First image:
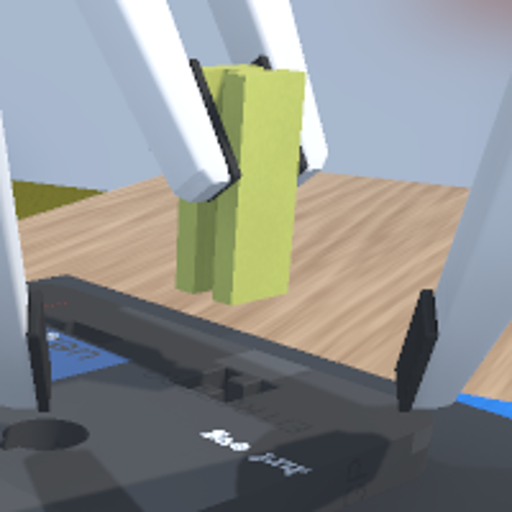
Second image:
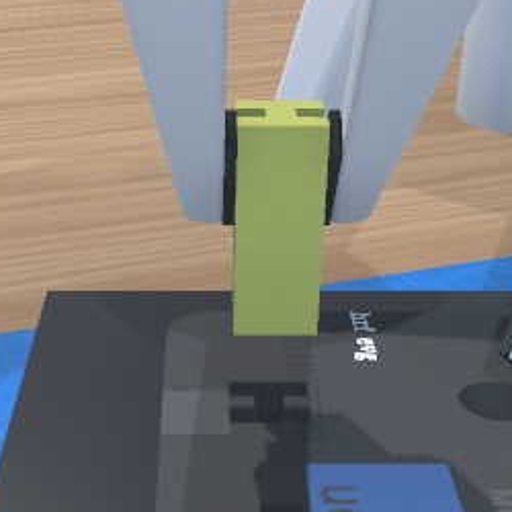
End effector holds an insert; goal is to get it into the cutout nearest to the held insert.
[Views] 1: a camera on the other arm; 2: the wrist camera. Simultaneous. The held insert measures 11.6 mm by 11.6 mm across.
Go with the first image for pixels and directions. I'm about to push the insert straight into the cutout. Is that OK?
Yes. It's lined up and straight, so guide it straight in.
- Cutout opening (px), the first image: x=225, y=383
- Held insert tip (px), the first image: x=231, y=291
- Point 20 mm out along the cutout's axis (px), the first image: x=234, y=248
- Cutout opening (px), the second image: x=270, y=400
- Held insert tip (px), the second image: x=273, y=316
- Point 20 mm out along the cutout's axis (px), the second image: x=274, y=278
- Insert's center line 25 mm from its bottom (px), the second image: x=279, y=144
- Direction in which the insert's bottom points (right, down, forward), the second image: [0.00, 0.84, 0.54]
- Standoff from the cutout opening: 14.0 mm
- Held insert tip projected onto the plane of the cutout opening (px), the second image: x=269, y=400
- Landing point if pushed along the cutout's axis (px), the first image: x=225, y=383
